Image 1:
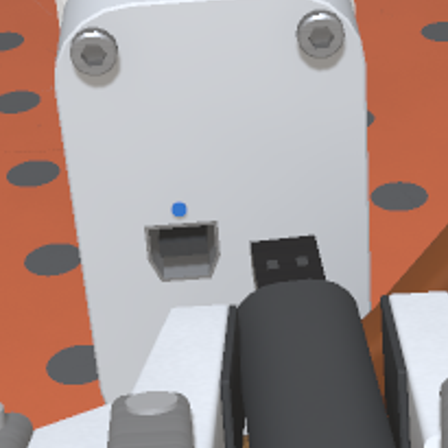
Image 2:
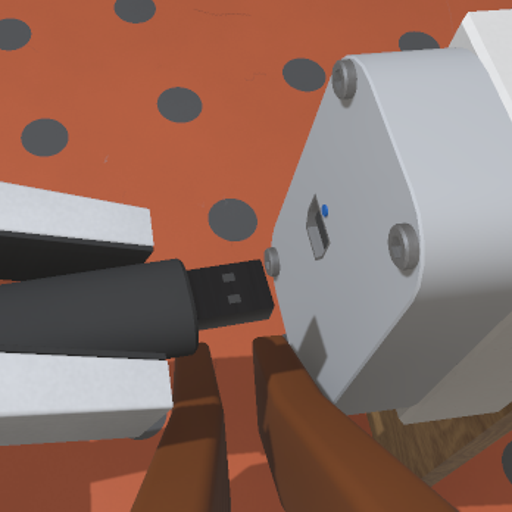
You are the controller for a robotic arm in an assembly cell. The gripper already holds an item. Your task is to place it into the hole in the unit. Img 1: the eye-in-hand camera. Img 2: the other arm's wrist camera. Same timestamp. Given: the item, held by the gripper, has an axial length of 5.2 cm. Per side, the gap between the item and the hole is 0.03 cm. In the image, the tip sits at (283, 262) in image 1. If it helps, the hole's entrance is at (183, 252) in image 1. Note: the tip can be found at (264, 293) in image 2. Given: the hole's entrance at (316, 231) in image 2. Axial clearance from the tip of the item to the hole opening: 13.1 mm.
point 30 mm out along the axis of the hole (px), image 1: (185, 393)
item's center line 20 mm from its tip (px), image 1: (303, 360)
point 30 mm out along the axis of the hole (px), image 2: (141, 248)
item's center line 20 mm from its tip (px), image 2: (135, 313)
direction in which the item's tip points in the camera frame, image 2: [0.98, -0.13, 0.16]
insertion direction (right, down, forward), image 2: [0.99, -0.08, 0.14]
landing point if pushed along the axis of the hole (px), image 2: (346, 284)
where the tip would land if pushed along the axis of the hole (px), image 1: (277, 206)
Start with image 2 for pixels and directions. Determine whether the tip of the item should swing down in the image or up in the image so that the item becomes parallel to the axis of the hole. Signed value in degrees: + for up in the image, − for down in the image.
-3
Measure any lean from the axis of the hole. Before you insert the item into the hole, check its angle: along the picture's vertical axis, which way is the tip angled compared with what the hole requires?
Up
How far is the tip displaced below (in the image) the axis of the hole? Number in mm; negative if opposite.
8.9
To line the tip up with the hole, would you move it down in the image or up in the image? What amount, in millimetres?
8.9 mm up
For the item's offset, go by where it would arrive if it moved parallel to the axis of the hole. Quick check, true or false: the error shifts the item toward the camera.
True
